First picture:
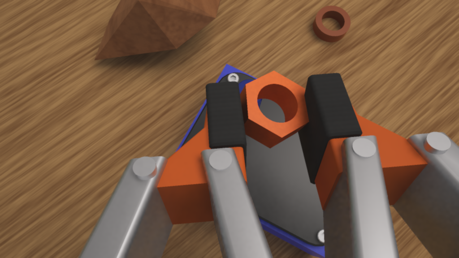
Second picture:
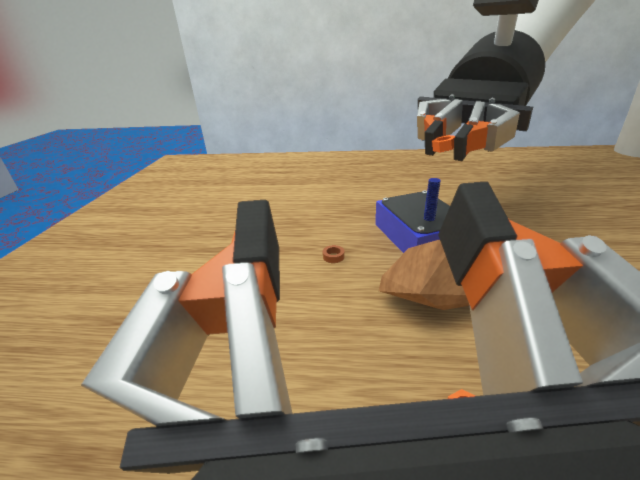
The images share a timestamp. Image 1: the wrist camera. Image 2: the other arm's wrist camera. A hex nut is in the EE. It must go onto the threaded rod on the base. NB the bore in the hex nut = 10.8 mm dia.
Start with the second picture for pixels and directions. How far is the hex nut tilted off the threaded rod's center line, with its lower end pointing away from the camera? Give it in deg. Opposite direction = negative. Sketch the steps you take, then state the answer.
If it were straight, the hex nut would be seen about 74° from end-on
It's seen about 75° from end-on
Its top leans 75 - 74 = 1° farther from the camera, so its lower end points closer to the camera
Answer: -1

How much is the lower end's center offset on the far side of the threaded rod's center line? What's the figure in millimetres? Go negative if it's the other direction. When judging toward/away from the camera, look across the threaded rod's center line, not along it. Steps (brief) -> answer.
The second picture: lower end at (445, 148), threaded rod at (434, 179)
The first picture: lower end at (266, 116), threaded rod at (249, 91)
Let g be the gap along the axis, d the offset away from the second picture's camera, and s the offset to the right in the second picture
s ≈ 4.6 mm
In the second picture it looks 25.5 mm out along the axis: 0.93 g + 0.36 d = 25.5
In the first picture it looks -5.5 mm out along the axis: 0.39 g - 0.73 d - 0.57 s = -5.5
Solving: g = 21.5 mm, d = 15.4 mm
Answer: 15.4

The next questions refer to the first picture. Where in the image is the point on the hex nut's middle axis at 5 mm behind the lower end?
(272, 108)

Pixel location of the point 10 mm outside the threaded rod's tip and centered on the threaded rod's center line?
(252, 79)

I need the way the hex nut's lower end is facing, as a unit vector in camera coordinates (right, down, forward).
[-0.23, 0.37, 0.90]

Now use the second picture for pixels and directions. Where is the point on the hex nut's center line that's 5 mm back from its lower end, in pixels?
(444, 142)

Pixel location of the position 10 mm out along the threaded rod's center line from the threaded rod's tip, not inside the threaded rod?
(436, 168)

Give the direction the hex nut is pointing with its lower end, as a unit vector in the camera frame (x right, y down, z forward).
[0.27, 0.86, 0.43]

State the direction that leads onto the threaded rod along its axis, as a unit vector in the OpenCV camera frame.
[0.05, 0.85, 0.52]

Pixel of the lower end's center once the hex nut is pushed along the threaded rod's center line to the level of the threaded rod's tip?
(441, 173)

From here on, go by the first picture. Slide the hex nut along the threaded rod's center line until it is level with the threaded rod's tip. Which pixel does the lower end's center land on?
(257, 137)

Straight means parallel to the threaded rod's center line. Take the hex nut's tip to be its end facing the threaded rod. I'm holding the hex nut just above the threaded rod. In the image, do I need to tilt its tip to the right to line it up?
Yes

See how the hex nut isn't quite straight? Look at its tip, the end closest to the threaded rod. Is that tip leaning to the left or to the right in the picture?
Left
